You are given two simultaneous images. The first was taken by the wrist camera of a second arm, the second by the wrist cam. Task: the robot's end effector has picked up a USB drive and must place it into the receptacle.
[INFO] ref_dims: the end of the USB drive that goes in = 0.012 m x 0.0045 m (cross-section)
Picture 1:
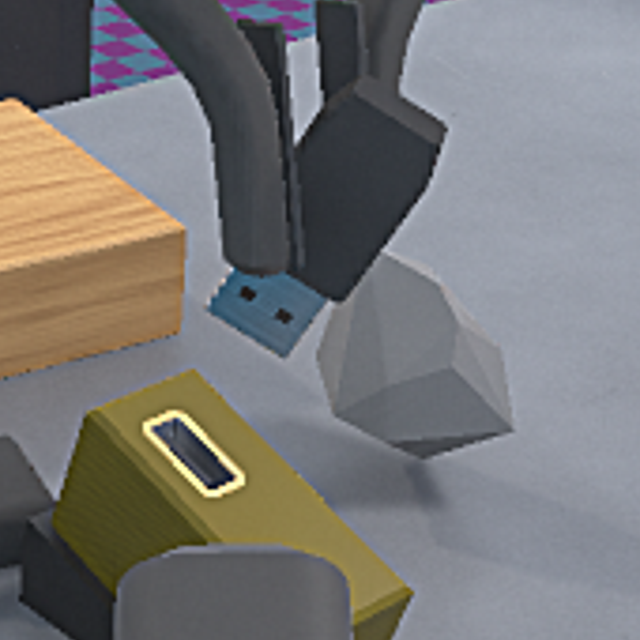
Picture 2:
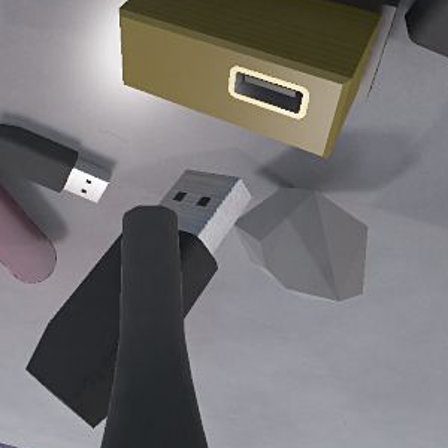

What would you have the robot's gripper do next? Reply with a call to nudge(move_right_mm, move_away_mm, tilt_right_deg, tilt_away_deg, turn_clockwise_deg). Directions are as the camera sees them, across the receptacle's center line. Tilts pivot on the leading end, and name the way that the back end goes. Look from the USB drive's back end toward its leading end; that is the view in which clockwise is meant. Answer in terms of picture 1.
nudge(-1.0, -2.0, -12, -4, 31)
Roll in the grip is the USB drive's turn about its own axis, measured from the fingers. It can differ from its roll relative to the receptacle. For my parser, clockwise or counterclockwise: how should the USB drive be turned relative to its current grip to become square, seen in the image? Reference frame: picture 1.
clockwise
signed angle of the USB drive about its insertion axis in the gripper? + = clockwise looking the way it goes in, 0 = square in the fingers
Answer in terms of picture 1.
-31°
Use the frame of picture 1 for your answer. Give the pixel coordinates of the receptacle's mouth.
(193, 453)
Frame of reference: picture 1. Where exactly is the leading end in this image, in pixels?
(248, 326)
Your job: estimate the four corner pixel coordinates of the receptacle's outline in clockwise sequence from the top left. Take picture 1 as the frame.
(148, 428), (178, 415), (238, 479), (209, 492)
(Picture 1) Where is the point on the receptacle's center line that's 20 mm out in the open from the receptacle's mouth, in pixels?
(233, 343)
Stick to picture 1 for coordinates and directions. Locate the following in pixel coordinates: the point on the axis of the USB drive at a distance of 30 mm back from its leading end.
(368, 156)
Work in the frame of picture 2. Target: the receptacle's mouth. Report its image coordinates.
(267, 92)
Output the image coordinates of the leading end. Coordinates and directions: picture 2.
(218, 182)
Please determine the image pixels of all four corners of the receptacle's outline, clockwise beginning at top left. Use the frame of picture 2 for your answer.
(236, 70), (304, 92), (299, 114), (233, 92)
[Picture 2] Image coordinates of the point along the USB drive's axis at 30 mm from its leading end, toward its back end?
(97, 345)
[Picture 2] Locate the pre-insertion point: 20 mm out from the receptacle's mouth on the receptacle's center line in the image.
(222, 164)
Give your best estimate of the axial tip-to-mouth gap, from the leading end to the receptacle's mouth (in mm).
22 mm
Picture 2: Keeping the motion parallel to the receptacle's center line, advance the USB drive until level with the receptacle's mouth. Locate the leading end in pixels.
(267, 102)
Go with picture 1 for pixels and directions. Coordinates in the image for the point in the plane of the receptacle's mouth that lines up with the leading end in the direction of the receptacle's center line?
(204, 446)
